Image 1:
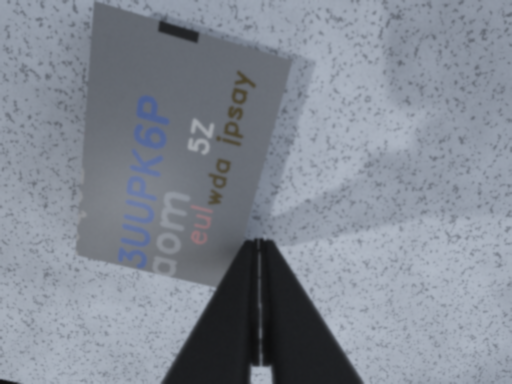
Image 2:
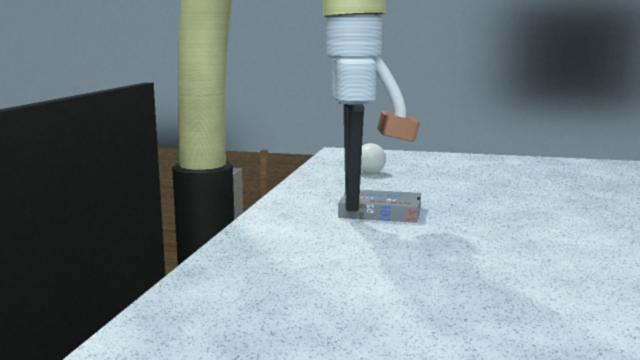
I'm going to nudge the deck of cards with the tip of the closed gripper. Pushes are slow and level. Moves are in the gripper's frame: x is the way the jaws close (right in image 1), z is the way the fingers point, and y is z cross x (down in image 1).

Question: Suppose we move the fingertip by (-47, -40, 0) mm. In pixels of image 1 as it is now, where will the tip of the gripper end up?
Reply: (142, 165)

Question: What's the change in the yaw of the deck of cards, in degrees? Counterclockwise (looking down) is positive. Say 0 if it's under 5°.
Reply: -26
